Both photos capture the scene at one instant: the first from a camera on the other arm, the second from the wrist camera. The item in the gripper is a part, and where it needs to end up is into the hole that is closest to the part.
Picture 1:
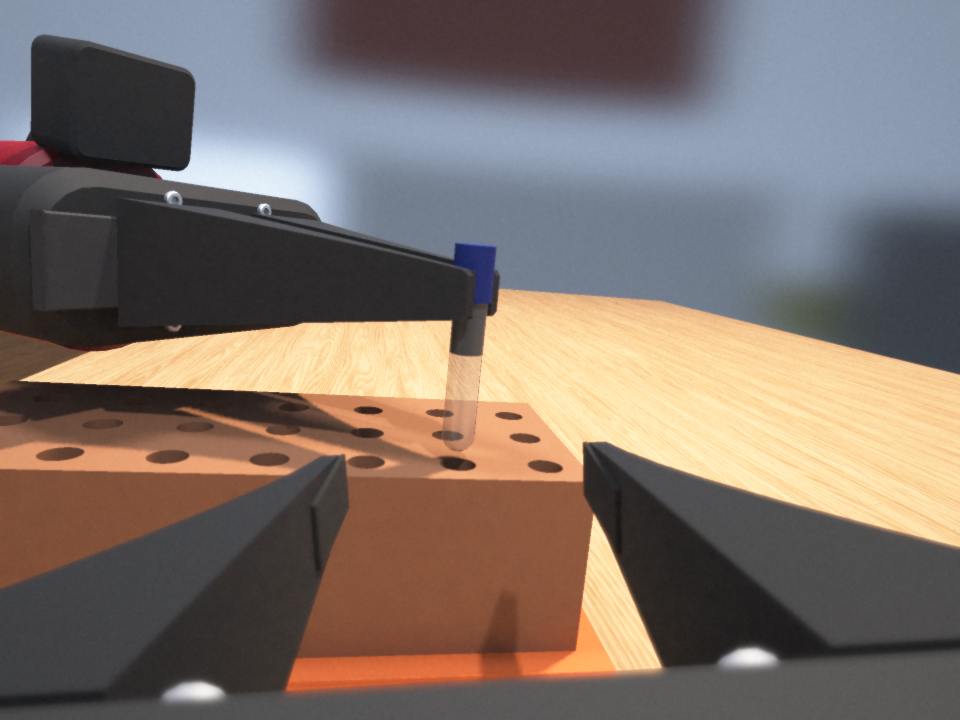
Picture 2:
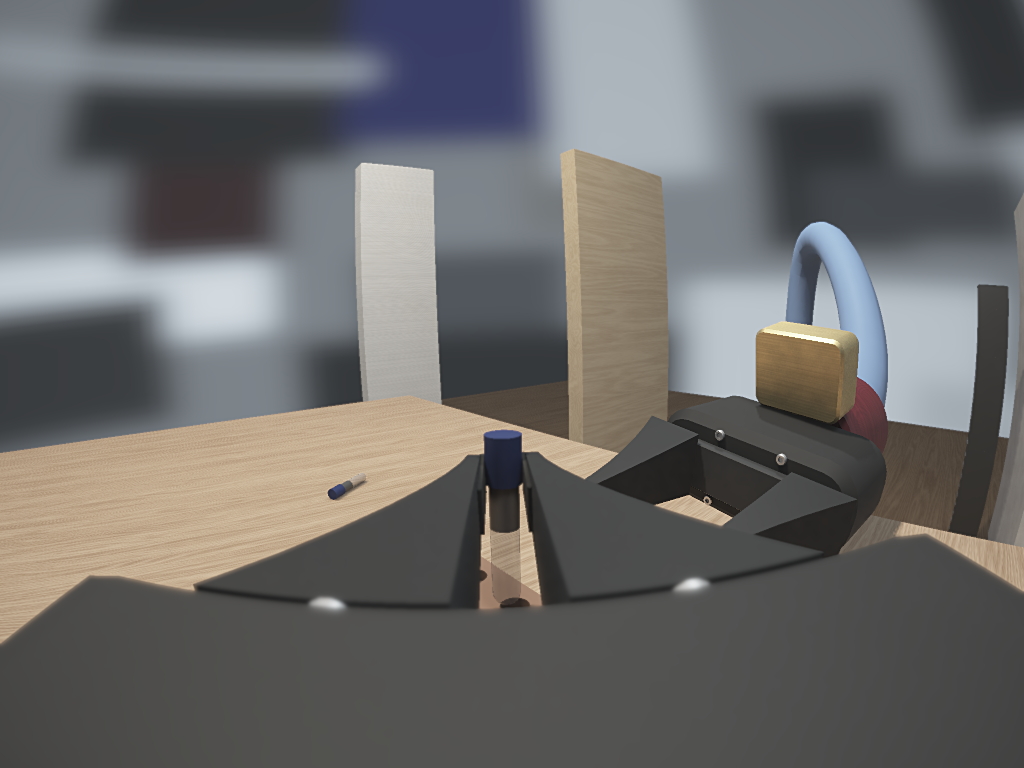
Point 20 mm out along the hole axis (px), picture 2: (512, 550)
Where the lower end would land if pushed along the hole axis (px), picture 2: (507, 609)
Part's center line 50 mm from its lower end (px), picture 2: (502, 445)
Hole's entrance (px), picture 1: (458, 464)
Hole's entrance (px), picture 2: (514, 605)
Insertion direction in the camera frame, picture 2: [0.03, 0.99, 0.15]
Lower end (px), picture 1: (457, 450)
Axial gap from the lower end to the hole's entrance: 2.7 mm

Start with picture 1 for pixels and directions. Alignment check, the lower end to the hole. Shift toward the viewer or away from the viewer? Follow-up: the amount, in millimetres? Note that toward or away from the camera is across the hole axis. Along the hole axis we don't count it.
Toward, 3.0 mm
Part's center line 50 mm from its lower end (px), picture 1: (474, 257)
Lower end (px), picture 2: (506, 602)
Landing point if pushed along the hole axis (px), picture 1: (456, 460)

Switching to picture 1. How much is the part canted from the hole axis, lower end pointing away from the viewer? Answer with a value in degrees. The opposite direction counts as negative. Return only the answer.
1

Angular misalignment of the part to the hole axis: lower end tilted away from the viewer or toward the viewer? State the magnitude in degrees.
Away, 1 degree

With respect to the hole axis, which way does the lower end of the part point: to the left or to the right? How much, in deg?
0 degrees

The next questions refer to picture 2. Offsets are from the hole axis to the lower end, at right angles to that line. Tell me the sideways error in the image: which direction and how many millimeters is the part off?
Left, 2.4 mm

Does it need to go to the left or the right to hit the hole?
right
